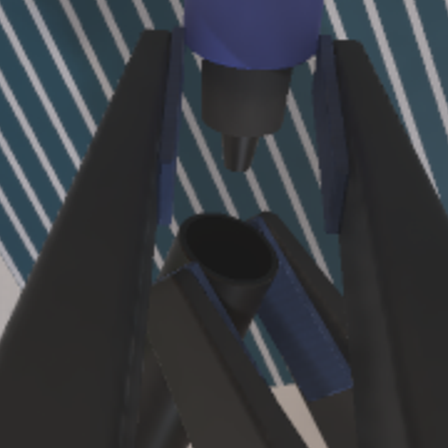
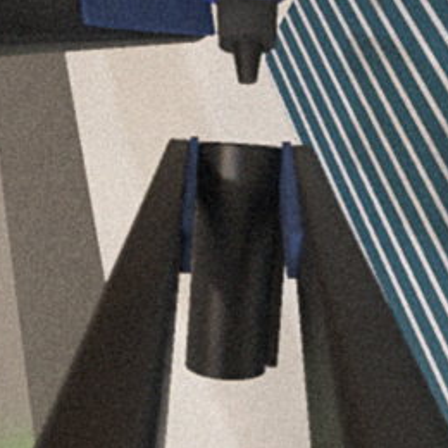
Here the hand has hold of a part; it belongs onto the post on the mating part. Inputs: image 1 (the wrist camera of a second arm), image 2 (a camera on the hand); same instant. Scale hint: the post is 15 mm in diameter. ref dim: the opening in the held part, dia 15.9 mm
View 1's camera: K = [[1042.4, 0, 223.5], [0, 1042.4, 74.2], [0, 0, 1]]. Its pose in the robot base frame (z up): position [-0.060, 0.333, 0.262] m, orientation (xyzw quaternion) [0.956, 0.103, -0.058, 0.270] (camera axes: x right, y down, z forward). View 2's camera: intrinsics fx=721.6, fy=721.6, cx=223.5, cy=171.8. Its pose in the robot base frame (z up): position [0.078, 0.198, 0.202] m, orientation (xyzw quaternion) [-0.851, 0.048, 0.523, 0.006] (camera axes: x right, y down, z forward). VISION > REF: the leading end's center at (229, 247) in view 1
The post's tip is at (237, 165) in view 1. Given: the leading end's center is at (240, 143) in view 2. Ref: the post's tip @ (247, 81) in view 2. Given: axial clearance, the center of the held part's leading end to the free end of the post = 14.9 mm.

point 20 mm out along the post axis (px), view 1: (227, 265)
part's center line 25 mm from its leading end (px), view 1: (181, 347)
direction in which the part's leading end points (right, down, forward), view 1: [0.34, -0.81, -0.47]
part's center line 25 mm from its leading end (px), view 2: (233, 255)
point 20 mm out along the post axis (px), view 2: (248, 167)
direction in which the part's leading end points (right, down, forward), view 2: [0.07, -1.00, -0.07]
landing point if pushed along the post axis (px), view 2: (240, 80)
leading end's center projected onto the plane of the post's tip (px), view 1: (237, 171)
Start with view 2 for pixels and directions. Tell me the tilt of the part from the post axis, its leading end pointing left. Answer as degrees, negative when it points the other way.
-4
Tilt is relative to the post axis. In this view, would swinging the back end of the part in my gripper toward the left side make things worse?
Yes
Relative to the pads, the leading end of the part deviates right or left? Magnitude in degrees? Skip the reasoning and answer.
1° right
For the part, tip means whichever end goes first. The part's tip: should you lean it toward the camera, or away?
away
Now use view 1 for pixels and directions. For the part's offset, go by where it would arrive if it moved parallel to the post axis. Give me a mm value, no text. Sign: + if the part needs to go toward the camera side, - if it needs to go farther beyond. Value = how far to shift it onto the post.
-2
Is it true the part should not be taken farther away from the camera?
No
